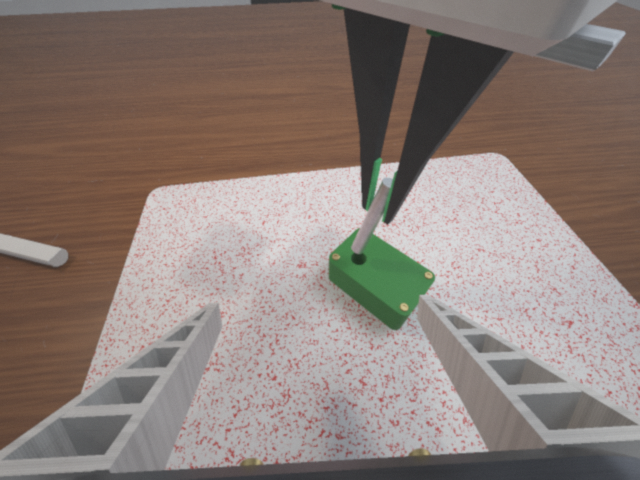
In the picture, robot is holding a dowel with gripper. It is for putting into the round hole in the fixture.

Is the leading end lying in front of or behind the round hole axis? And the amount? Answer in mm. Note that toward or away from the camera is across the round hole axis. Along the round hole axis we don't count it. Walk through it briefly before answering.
Leading end at (357, 248), round hole at (358, 258)
Gap along the axis ≈ 15.9 mm
Pushed straight in, it lands at (355, 260)
Its miss has a component of 2.9 px toward the viewer
Scale that way ≈ 1.09 px/mm
Offset = 2.9 / 1.09 = 2.7 mm
Answer: 2.7 mm in front
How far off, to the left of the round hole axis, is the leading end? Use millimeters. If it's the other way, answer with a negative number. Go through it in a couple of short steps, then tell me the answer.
Leading end at (357, 248), round hole at (358, 258)
Gap along the axis ≈ 15.9 mm
Pushed straight in, it lands at (355, 260)
Its miss has a component of 2.6 px to the left
Scale that way ≈ 1.32 px/mm
Offset = 2.6 / 1.32 = 2.0 mm
Answer: 2.0
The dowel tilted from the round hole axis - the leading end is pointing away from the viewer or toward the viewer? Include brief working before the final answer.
Leading end at (357, 248)
50 mm back along its center line: (384, 195)
If it were straight, that would be at (366, 198)
The difference has a component of 6.6 px away from the viewer
At about 1.22 px/mm, that's 6.6 / 1.22 = 5.4 mm
Its top leans asin(5.4 / 50) = 6° that way, so its leading end points toward the viewer
Answer: Toward
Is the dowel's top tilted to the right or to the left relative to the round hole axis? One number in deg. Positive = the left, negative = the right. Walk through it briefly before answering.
Leading end at (357, 248)
50 mm back along its center line: (384, 195)
If it were straight, that would be at (366, 198)
The difference has a component of 16.8 px to the right
At about 1.77 px/mm, that's 16.8 / 1.77 = 9.5 mm
Its top leans asin(9.5 / 50) = 11° that way, so its leading end points to the left
Answer: -11
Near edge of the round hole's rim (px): (357, 264)
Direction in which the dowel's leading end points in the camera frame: [-0.20, 0.63, 0.75]
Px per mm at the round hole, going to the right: 1.3
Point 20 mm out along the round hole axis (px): (361, 242)
